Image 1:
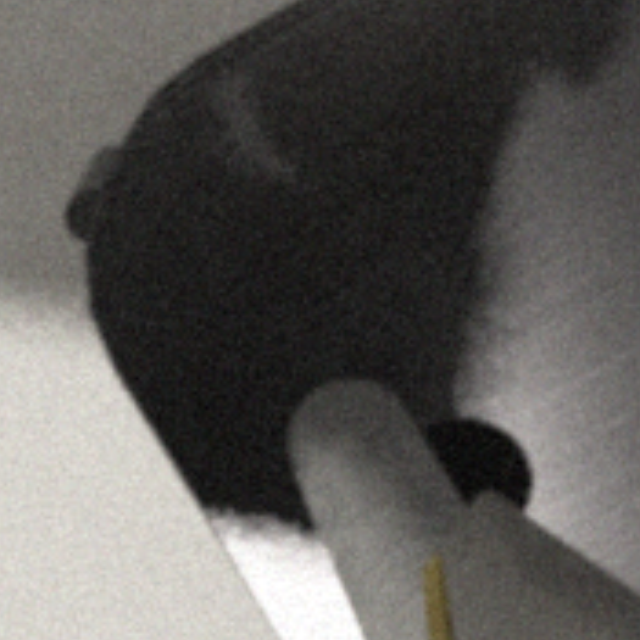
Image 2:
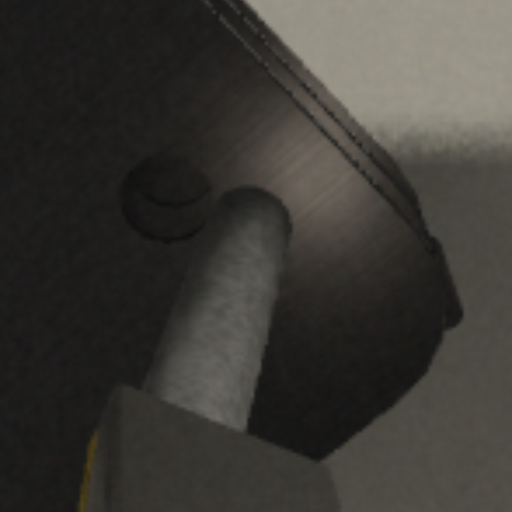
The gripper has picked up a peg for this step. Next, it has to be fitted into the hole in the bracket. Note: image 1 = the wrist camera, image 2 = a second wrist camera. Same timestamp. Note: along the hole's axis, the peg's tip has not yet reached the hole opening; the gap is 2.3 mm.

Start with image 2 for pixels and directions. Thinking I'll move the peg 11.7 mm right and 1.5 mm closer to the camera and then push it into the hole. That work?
No. That move goes the wrong way. Swing the peg's rear end 6° right and 3° closer to the camera, pivoting on its tip. Shift the peg 11.7 mm left and 1.5 mm closer to the camera. Then guide it straight in.
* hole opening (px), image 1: [464, 483]
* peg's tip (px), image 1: [350, 439]
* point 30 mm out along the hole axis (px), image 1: [494, 611]
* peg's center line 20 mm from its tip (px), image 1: [386, 511]
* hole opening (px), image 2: [166, 199]
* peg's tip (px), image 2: [250, 225]
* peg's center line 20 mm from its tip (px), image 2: [229, 291]
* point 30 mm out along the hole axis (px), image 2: [148, 289]
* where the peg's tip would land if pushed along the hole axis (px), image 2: [250, 219]
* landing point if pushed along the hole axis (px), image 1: [349, 431]
